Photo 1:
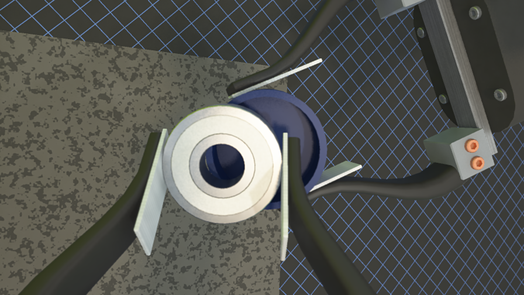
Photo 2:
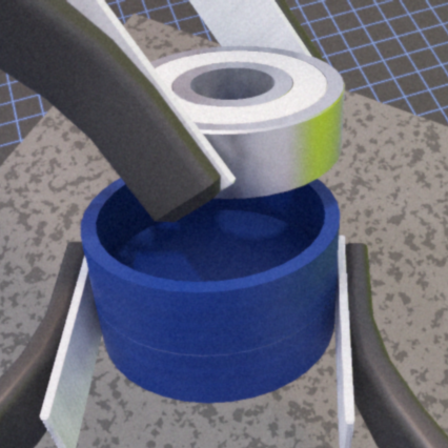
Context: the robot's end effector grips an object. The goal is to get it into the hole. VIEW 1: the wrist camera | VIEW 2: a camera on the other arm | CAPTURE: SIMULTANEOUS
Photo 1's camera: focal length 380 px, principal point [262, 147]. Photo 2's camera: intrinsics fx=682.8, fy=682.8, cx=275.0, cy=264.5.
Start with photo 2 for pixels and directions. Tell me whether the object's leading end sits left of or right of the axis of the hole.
Right
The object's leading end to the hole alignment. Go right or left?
Left
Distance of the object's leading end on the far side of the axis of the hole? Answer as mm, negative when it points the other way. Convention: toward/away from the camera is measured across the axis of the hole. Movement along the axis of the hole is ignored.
12.9
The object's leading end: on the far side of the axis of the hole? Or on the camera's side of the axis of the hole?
Far side
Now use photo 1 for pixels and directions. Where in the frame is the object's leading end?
[226, 159]
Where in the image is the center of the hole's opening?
[265, 151]
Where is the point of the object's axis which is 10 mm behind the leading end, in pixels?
[222, 165]
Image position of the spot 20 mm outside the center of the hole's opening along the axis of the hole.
[265, 162]
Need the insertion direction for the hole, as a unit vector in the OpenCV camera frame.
[0.02, -0.16, 0.99]
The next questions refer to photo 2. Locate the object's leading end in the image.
[235, 144]
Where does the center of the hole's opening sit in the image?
[211, 212]
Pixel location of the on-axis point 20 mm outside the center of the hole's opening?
[202, 103]
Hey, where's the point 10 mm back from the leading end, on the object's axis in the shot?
[233, 92]
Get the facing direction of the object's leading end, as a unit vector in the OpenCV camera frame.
[0.01, 0.80, 0.59]
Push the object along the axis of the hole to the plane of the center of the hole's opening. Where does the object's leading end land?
[237, 174]
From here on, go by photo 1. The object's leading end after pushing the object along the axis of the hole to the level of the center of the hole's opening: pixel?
[228, 155]
